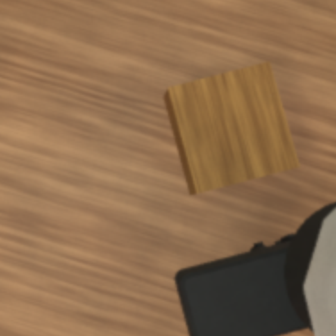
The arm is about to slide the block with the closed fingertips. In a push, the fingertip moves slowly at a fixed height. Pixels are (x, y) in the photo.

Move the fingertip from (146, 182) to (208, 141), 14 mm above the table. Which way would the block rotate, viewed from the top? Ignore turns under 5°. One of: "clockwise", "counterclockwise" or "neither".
neither
